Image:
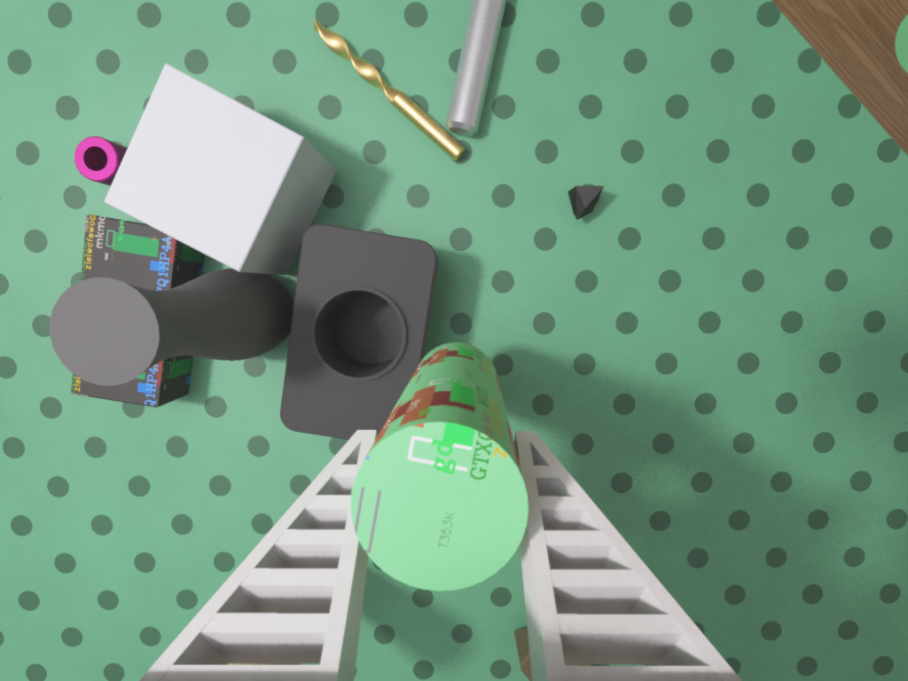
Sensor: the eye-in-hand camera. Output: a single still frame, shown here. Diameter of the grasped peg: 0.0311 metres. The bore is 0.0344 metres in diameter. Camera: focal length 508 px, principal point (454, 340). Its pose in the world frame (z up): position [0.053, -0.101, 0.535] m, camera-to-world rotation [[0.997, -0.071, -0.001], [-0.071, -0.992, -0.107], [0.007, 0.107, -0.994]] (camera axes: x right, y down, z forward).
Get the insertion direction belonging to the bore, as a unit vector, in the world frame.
[0.00, 0.00, -1.00]
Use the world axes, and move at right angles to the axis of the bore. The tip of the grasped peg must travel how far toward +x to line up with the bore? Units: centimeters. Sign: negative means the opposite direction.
-3.7
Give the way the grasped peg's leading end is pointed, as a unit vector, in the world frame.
[0.04, 0.02, -1.00]
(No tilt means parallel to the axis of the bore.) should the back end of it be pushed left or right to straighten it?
right
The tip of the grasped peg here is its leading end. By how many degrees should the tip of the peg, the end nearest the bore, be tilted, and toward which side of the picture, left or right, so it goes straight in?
2° to the left
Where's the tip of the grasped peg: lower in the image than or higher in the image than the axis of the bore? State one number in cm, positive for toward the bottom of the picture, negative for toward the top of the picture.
1.7
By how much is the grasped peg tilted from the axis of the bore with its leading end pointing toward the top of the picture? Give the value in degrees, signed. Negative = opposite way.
1
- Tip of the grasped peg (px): (456, 383)
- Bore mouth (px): (358, 334)
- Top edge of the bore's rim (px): (357, 290)
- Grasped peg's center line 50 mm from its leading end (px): (450, 421)
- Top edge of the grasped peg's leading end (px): (456, 342)
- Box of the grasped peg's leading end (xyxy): [415, 342, 497, 423]
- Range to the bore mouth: 20.2 cm
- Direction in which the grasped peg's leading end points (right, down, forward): [0.03, -0.13, 0.99]
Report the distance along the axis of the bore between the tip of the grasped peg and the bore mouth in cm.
Unclear from nearly end-on: about 0.6 to 2.7 cm. A look from the side would settle it.
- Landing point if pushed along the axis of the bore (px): (456, 378)
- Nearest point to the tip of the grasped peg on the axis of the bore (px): (353, 337)
